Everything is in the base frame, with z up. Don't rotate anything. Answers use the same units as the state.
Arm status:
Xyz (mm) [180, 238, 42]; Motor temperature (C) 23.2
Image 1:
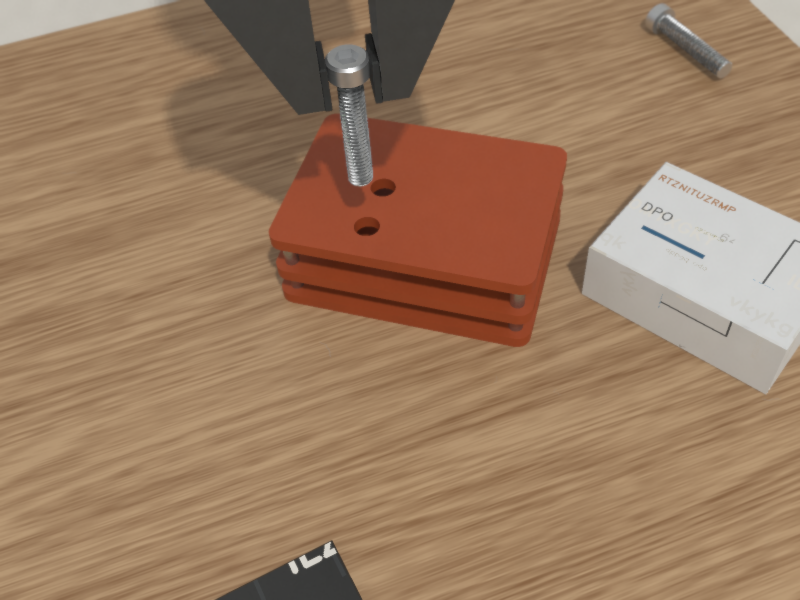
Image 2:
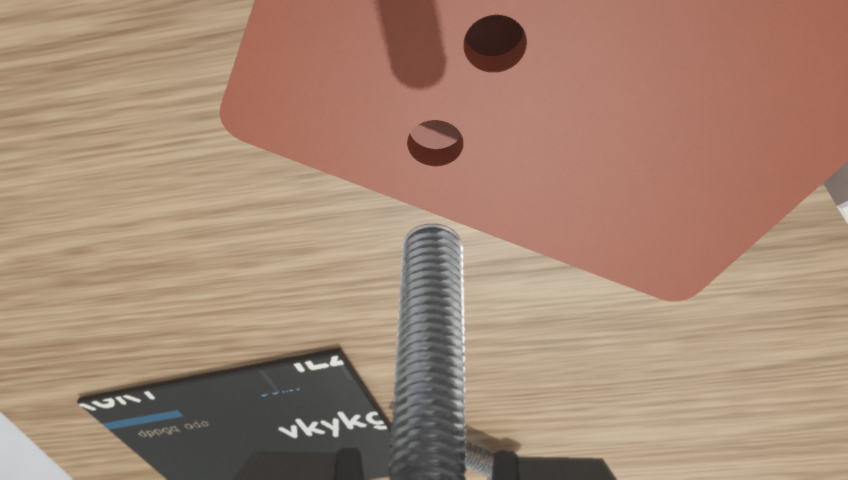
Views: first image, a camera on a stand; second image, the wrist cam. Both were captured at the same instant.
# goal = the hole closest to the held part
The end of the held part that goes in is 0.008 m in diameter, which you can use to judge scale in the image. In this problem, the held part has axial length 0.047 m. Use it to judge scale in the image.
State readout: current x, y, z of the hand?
[180, 238, 42]
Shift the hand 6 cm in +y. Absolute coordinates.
[180, 298, 42]
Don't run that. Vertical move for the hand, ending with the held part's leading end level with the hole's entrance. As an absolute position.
[180, 238, 20]
